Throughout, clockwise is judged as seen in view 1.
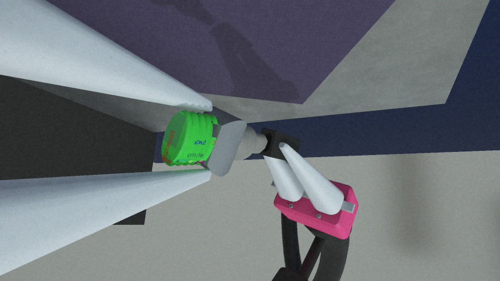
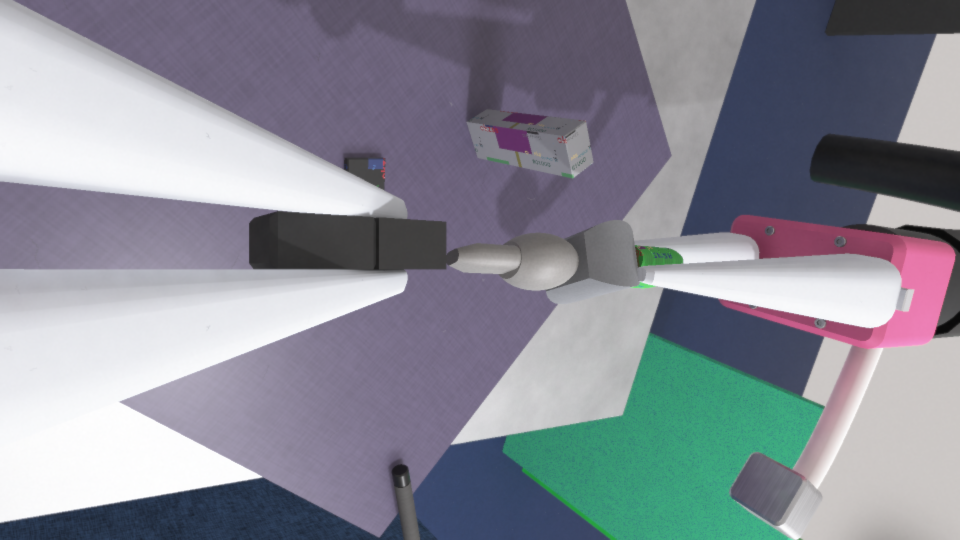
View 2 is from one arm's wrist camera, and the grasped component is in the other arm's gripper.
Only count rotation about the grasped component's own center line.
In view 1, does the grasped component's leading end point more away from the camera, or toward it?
Away

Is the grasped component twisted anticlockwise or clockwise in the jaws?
Clockwise
